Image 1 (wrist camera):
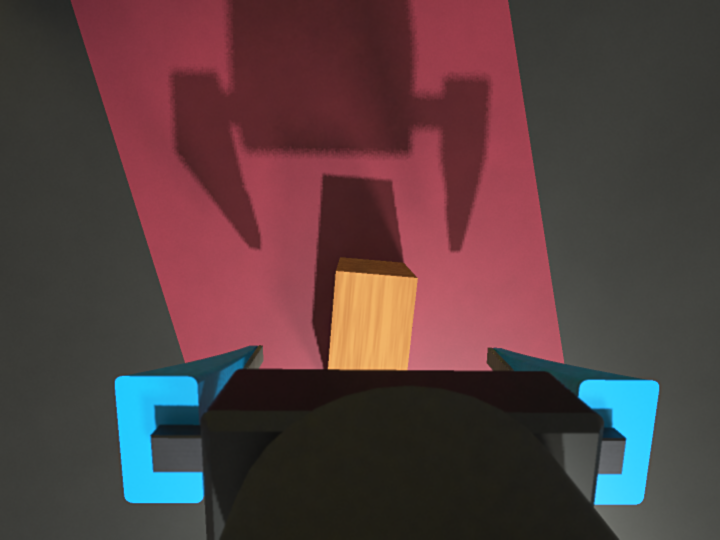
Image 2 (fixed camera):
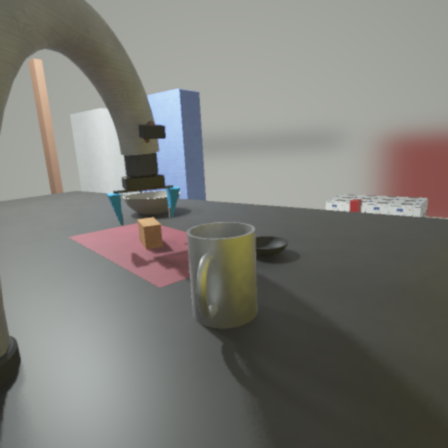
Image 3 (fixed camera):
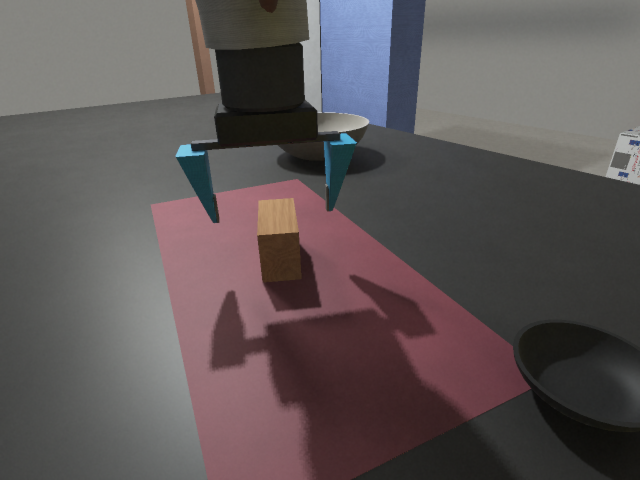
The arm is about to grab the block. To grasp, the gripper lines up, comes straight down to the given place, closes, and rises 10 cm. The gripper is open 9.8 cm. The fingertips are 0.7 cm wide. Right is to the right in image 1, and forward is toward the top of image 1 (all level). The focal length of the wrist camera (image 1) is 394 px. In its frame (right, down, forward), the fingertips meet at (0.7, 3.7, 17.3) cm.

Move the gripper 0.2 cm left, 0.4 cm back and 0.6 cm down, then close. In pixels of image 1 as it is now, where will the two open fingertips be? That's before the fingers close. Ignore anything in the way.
(261, 356) and (476, 358)

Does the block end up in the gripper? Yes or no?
Yes

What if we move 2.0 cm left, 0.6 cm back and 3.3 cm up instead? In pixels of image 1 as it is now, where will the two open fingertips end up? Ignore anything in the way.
(186, 402) and (461, 404)

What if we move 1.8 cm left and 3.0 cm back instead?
(225, 417) and (443, 419)

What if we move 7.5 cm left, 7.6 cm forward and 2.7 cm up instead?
(11, 166) and (303, 171)

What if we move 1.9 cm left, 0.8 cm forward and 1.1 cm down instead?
(227, 328) and (438, 330)

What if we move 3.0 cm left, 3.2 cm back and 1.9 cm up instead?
(179, 446) and (423, 447)

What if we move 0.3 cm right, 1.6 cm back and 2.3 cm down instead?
(280, 366) and (474, 368)

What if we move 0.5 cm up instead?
(260, 357) and (490, 359)

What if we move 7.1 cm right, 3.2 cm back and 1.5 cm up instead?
(431, 438) and (665, 440)
